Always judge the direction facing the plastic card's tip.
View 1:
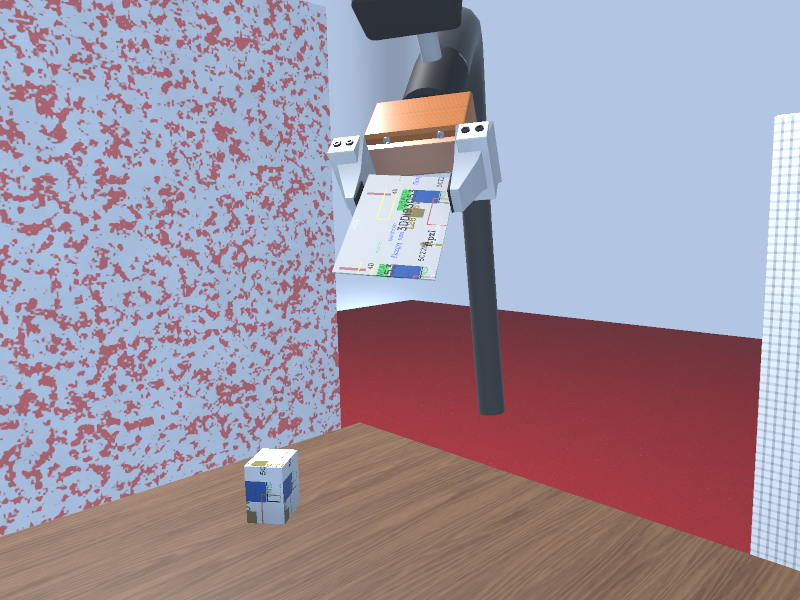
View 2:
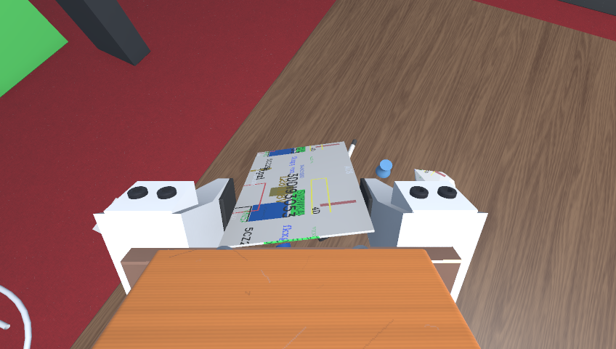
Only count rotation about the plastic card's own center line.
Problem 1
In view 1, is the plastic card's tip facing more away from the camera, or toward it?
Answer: toward
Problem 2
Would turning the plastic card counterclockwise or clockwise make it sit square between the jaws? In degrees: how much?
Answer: 8° counterclockwise
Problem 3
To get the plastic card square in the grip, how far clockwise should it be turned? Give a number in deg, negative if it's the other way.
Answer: -8
